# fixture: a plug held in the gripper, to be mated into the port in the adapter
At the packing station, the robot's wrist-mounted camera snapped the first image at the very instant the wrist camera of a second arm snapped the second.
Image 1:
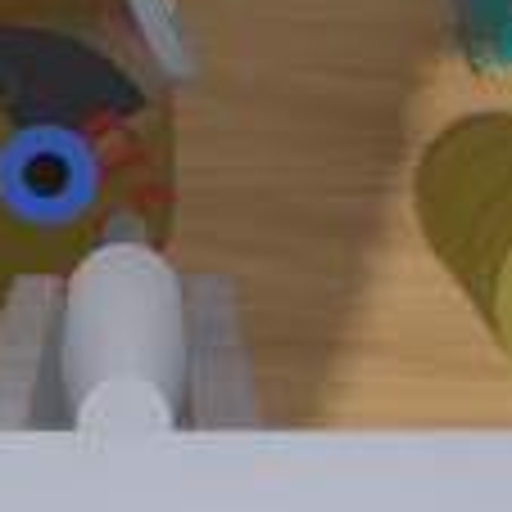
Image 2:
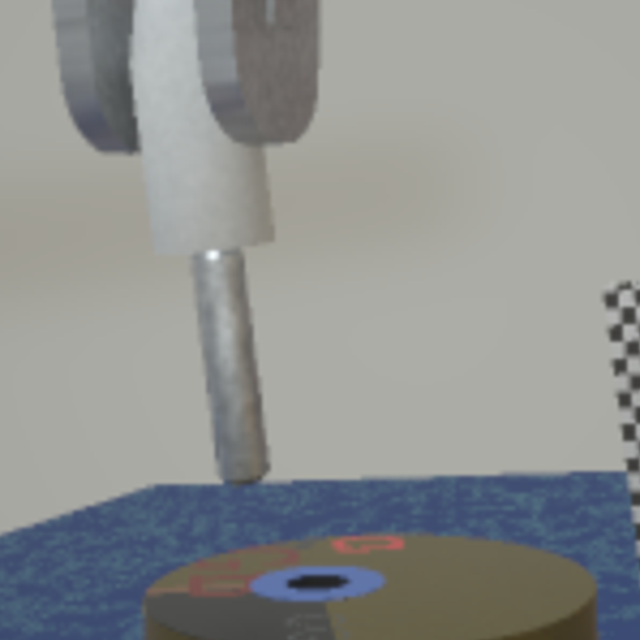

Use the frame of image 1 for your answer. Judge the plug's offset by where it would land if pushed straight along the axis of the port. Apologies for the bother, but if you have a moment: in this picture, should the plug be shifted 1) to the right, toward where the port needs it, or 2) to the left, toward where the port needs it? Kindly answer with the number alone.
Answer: 2
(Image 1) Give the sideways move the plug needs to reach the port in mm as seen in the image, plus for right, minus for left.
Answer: -8.0 mm
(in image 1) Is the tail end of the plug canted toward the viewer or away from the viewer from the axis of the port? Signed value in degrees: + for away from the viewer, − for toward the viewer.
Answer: -8
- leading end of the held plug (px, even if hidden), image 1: (124, 231)
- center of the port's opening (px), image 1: (46, 174)
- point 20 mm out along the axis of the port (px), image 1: (25, 273)
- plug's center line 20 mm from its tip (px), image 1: (124, 312)
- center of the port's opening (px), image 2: (317, 582)
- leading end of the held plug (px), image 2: (245, 480)
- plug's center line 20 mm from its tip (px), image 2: (212, 220)
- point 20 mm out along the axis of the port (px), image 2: (311, 304)
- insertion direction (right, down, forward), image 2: [0.02, 1.00, 0.01]
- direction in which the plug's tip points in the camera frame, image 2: [0.10, 0.99, 0.13]
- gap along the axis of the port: 6.6 mm
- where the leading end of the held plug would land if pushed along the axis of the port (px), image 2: (247, 566)
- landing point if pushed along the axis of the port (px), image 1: (126, 201)
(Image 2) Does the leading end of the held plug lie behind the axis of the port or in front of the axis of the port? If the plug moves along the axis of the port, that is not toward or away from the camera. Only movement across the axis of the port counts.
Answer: behind
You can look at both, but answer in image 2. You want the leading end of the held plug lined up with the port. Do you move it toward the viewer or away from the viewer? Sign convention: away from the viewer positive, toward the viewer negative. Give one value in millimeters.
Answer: -6.2
